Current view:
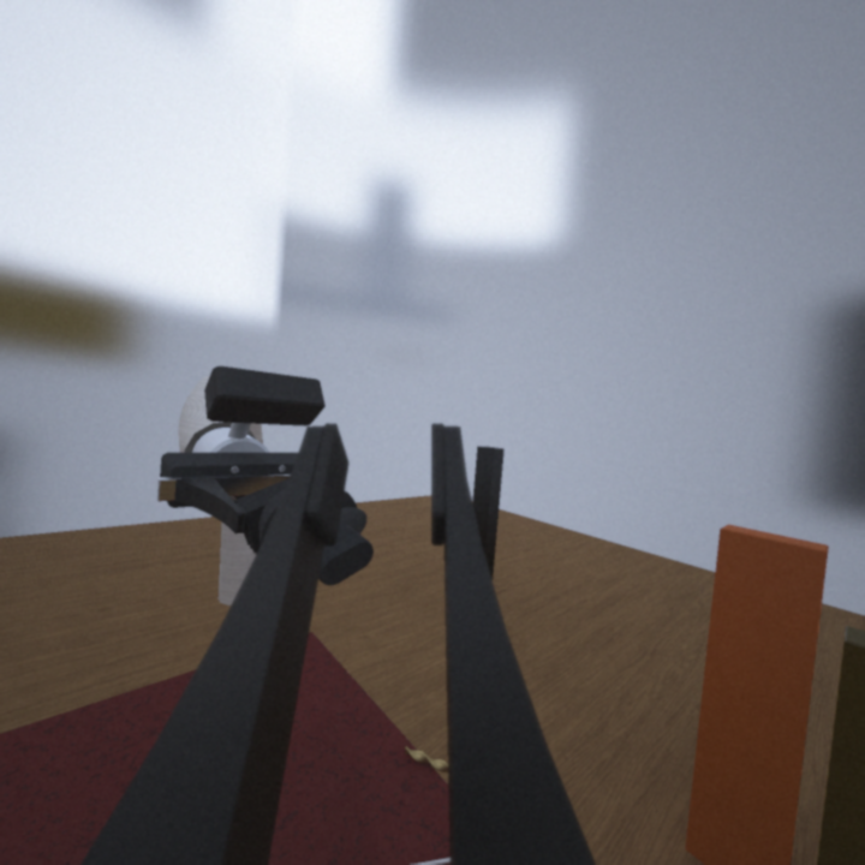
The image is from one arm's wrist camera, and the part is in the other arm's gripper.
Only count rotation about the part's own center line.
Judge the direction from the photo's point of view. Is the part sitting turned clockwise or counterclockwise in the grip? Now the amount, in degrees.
Counterclockwise, 21°
